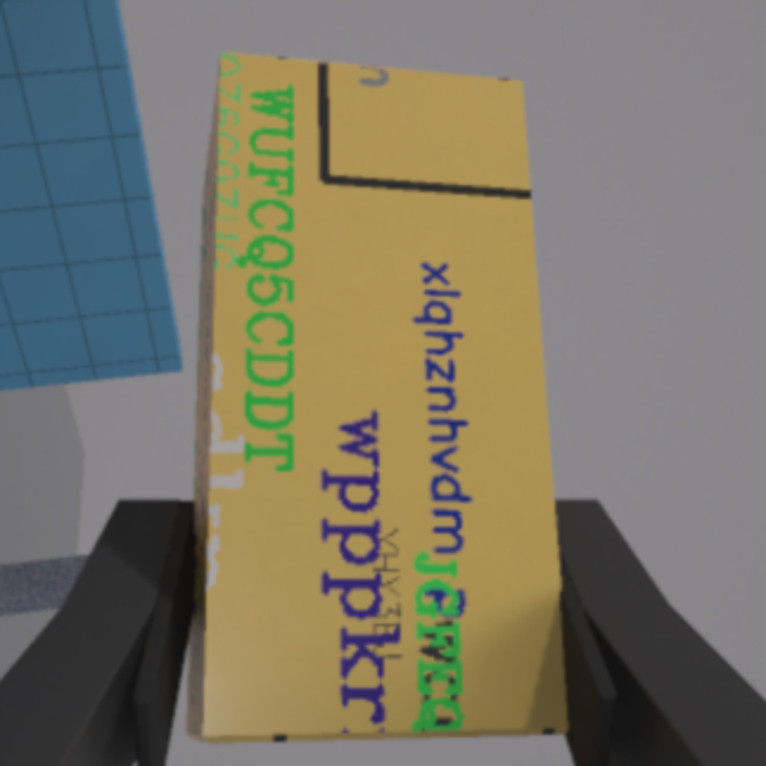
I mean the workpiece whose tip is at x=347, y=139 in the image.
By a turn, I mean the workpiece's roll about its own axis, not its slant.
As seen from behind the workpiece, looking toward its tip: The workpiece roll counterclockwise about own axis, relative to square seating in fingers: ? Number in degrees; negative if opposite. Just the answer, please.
-9

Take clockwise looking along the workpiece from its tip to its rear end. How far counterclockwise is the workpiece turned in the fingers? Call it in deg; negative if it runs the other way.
9

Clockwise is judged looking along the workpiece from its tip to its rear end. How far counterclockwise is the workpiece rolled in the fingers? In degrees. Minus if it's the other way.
9

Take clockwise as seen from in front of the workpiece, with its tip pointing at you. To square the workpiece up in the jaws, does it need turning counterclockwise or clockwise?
Clockwise
